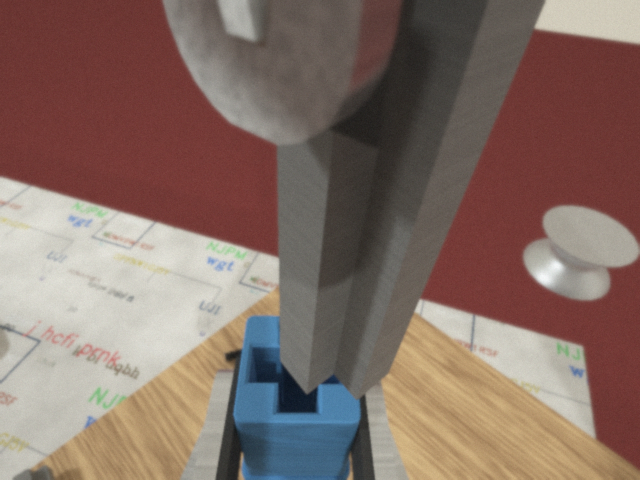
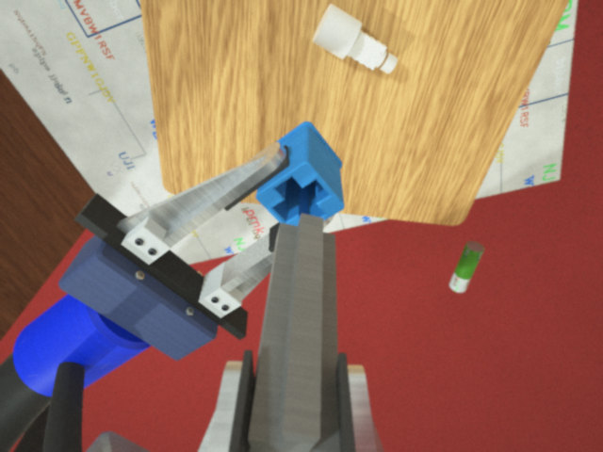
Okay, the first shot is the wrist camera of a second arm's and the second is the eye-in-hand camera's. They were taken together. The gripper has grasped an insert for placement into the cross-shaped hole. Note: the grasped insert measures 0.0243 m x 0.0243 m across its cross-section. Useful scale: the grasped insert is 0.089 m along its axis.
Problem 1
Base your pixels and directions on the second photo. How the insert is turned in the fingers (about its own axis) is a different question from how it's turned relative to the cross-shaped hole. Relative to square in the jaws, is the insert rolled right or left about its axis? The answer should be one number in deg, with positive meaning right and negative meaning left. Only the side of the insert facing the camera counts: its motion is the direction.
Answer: 12
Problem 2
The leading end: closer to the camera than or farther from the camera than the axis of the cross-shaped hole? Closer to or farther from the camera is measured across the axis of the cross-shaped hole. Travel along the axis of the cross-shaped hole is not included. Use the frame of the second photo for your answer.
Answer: Farther
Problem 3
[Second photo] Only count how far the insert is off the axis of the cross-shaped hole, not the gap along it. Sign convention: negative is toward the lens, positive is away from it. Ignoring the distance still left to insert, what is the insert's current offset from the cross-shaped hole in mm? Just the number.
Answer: 8.5
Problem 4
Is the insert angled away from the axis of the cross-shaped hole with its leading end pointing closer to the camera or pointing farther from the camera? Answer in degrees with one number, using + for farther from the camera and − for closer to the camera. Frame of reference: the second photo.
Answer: -3
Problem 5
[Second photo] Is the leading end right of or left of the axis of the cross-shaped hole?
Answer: Right
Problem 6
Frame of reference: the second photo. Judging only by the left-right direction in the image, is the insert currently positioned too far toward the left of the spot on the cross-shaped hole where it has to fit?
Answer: No
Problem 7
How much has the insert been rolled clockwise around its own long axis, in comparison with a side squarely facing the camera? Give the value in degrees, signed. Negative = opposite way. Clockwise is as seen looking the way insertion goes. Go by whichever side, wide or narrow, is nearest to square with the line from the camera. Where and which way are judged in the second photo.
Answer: 11
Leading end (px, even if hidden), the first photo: [335, 348]
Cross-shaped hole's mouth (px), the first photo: [298, 363]
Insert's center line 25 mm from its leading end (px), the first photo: [347, 283]
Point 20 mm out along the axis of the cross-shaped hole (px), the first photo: [299, 317]
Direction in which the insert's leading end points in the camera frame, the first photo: [-0.06, 0.68, 0.73]
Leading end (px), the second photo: [305, 234]
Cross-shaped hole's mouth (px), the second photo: [300, 202]
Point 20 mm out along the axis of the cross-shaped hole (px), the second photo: [299, 229]
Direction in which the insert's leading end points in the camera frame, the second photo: [0.06, -0.64, 0.76]
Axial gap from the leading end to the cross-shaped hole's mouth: 12.5 mm
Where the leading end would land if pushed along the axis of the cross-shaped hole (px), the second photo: [305, 217]
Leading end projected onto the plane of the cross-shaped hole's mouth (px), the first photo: [331, 375]
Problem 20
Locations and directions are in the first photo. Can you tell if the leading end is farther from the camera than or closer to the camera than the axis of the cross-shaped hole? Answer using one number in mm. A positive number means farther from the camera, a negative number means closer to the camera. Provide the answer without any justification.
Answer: -2.5
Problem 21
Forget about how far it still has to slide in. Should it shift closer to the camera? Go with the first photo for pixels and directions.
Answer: No
